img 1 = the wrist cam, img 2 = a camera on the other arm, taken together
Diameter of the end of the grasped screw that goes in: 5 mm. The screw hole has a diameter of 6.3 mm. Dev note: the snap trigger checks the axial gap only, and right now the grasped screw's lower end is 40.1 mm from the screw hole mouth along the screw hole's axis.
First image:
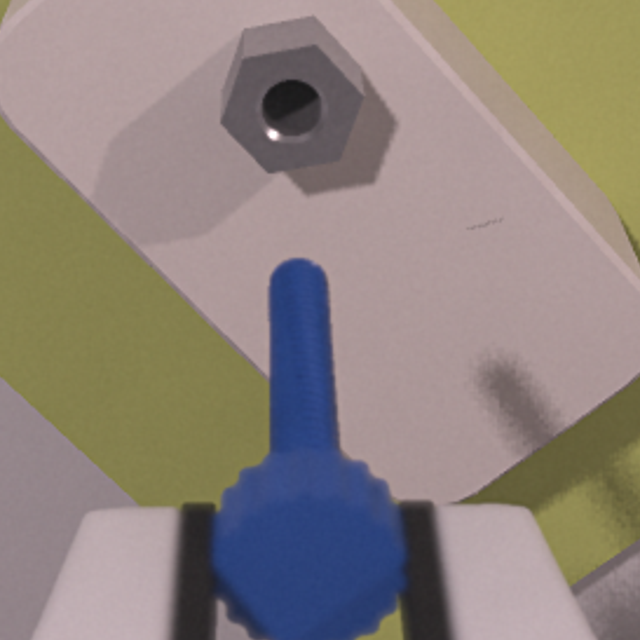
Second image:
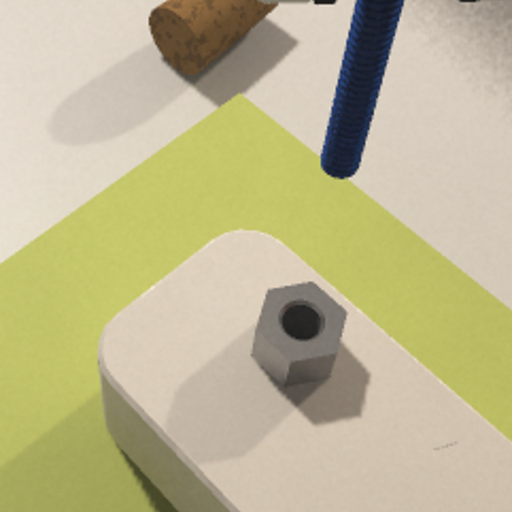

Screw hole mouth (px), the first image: (292, 110)
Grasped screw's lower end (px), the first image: (298, 282)
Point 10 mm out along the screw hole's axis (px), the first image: (293, 147)
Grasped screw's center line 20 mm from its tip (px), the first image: (303, 411)
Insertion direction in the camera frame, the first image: [-0.01, -0.39, 0.92]
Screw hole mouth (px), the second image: (301, 320)
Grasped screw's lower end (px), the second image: (339, 164)
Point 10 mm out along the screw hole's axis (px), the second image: (309, 288)
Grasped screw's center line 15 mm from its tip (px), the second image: (359, 84)
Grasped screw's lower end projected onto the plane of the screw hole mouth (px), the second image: (301, 317)
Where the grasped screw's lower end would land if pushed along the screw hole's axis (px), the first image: (291, 104)
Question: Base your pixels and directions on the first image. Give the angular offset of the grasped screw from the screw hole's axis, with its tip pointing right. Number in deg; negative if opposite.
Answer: 0
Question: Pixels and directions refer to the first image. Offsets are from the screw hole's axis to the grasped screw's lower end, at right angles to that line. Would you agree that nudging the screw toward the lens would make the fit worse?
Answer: Yes
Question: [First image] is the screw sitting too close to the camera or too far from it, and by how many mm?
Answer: too close to the camera, 1 mm
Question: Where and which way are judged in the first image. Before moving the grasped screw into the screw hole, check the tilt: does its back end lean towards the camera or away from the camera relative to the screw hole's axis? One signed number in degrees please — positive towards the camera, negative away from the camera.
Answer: 0
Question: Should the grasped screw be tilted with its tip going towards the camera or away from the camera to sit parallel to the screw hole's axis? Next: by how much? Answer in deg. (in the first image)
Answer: 0°
